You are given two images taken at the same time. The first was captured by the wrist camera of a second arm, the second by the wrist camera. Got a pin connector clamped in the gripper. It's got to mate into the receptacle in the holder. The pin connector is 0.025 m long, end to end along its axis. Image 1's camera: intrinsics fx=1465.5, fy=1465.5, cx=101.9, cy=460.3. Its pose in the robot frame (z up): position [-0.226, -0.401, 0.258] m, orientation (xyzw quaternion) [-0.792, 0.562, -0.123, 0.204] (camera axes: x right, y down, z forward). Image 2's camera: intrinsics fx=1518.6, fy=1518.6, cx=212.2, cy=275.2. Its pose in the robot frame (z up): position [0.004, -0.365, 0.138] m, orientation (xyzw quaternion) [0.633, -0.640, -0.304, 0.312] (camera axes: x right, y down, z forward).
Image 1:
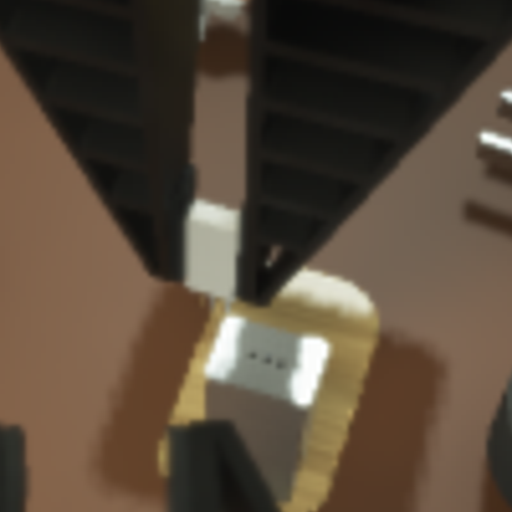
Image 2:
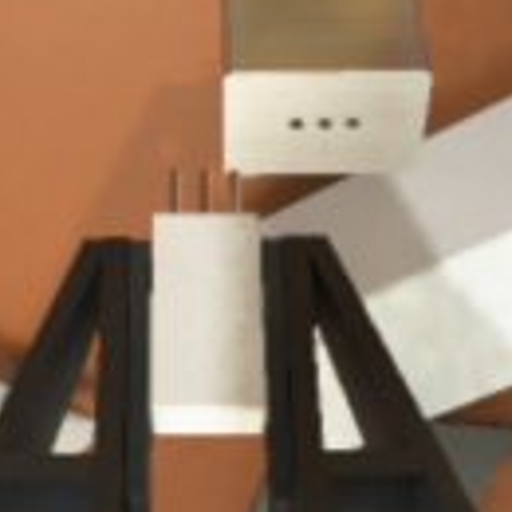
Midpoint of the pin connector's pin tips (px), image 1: [212, 306]
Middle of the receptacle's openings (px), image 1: [267, 359]
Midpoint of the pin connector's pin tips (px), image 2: [204, 172]
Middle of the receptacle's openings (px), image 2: [324, 124]
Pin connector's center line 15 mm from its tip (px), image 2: [206, 312]
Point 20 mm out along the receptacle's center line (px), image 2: [338, 300]
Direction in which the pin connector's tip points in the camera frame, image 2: [-0.01, -0.78, 0.62]
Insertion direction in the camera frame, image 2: [-0.01, -0.78, 0.62]
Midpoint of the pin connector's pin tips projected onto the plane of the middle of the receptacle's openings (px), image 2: [203, 107]
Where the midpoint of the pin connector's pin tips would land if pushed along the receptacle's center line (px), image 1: [210, 331]

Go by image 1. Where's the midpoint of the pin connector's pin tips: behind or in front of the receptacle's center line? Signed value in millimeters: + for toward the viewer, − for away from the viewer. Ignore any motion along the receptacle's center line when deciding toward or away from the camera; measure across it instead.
-4.7

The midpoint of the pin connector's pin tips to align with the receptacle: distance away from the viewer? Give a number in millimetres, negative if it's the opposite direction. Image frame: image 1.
-4.7

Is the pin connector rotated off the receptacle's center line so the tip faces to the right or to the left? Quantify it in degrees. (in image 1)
0.0 degrees

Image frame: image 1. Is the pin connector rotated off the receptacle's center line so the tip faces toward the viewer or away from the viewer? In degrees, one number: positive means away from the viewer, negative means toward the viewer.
0.0

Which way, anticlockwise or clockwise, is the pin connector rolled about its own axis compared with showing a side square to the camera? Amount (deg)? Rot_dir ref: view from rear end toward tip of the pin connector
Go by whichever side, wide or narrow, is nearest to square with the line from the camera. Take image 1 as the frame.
Unclear from this view: somewhere between 33.0 degrees clockwise and 7.0 degrees anticlockwise. I'd look again from closer, or from another side.

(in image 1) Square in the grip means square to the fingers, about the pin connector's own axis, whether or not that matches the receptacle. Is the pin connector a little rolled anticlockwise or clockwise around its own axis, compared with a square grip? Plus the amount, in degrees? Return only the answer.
1.7 degrees clockwise
